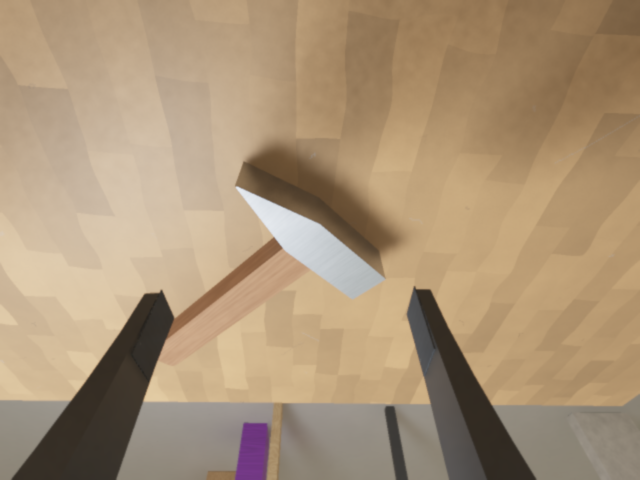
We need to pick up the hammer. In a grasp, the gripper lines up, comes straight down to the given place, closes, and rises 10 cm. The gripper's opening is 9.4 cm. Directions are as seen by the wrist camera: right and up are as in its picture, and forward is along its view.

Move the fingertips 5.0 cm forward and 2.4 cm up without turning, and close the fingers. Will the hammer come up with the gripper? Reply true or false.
true

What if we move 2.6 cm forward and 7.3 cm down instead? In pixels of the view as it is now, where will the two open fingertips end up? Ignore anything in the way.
[194, 449] and [394, 445]

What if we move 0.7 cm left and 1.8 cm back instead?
[123, 314] and [402, 310]

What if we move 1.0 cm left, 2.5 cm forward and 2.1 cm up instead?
[172, 247] and [373, 244]

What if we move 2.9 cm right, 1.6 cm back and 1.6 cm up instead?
[231, 267] and [506, 263]

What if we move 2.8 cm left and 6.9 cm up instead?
[97, 126] and [339, 124]

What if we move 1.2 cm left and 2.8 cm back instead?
[88, 321] and [396, 317]

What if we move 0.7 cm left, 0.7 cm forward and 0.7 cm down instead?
[158, 317] and [388, 313]
